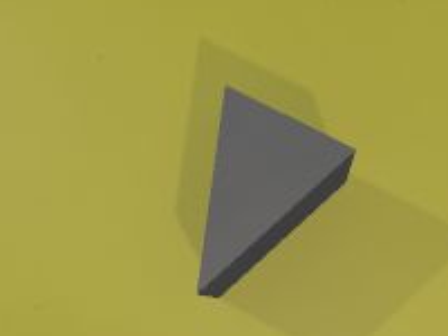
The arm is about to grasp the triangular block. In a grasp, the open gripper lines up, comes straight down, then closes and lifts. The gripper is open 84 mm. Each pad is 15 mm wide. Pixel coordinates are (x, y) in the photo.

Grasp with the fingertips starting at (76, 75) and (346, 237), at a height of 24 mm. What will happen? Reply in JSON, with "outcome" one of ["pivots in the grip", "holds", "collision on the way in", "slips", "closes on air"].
{"outcome": "holds"}
